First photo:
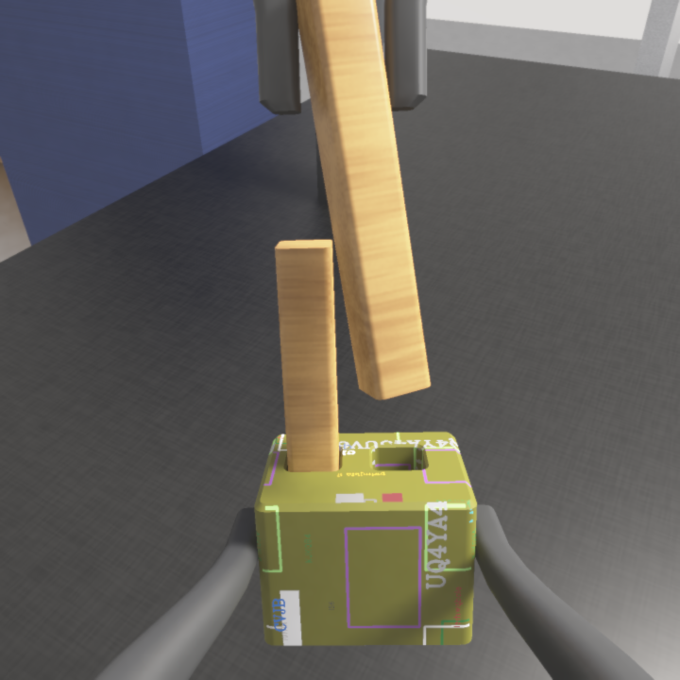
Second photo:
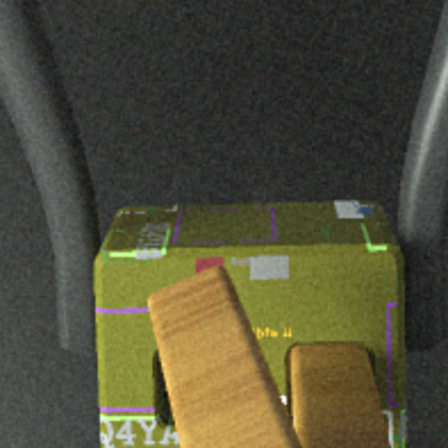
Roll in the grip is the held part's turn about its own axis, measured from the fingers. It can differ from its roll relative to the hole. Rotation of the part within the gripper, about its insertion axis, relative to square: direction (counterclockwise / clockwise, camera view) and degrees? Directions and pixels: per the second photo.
counterclockwise, 21°

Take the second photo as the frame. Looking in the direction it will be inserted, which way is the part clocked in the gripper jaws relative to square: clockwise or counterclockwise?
Counterclockwise

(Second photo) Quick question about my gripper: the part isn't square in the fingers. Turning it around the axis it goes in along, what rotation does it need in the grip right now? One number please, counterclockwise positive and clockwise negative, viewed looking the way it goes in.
-21°

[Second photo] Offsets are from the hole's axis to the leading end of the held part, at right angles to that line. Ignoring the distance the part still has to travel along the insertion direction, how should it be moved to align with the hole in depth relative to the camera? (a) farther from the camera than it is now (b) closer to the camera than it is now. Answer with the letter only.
a

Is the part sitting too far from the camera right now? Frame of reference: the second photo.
No

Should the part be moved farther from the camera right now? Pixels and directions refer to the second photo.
Yes

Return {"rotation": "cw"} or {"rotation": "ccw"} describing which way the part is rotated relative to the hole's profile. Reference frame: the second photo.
{"rotation": "ccw"}

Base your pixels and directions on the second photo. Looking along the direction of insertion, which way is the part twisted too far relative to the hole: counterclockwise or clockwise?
counterclockwise

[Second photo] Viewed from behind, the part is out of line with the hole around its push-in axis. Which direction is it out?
Counterclockwise

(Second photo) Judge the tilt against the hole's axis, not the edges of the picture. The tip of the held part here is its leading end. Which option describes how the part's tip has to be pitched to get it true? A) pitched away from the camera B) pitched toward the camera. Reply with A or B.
A

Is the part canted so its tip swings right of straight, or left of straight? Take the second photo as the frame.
Left

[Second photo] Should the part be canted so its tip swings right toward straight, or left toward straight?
Right
